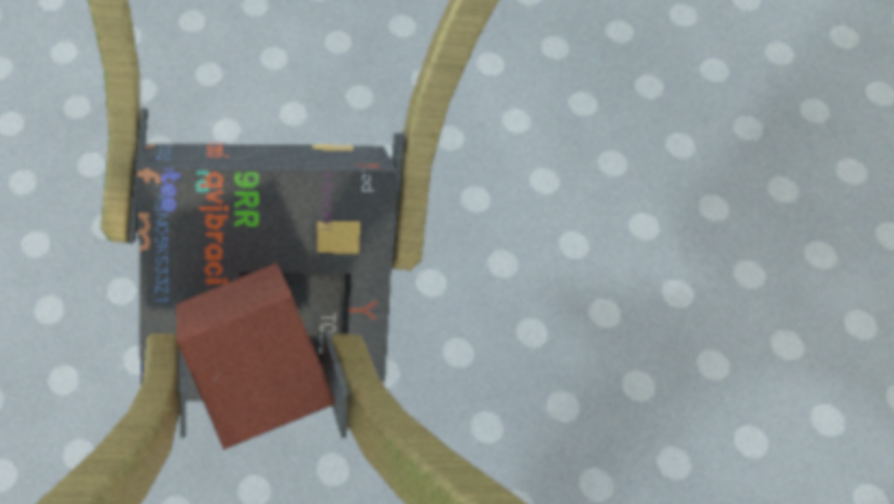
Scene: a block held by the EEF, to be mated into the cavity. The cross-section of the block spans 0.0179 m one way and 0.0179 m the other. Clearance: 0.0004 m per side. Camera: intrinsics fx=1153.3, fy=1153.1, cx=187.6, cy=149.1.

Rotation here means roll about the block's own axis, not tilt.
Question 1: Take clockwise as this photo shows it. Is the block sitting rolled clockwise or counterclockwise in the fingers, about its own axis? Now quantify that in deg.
Counterclockwise, 23 deg
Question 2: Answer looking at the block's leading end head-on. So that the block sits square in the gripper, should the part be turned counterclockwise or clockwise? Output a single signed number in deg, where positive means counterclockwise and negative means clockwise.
23
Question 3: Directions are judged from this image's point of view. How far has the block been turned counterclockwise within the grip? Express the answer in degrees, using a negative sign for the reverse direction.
23
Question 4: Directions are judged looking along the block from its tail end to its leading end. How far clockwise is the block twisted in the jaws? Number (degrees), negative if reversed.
-23
